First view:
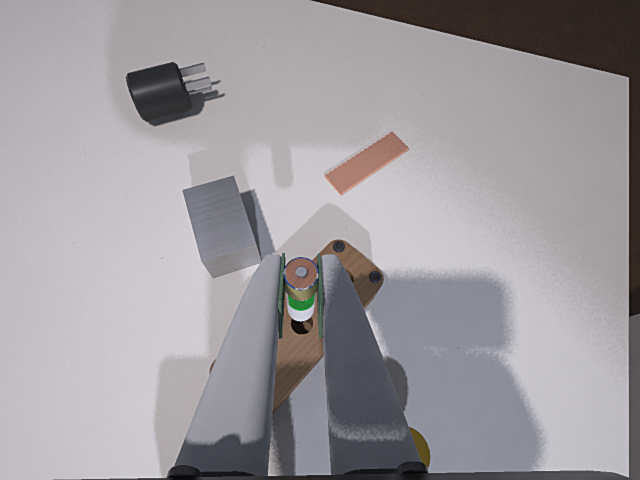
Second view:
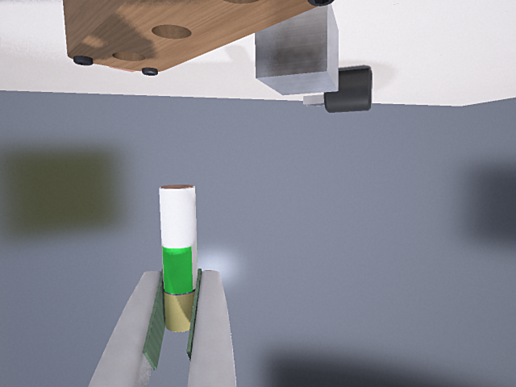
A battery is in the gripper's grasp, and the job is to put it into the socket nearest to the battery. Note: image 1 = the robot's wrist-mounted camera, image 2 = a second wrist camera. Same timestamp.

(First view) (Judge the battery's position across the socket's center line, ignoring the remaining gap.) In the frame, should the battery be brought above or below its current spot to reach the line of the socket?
Above
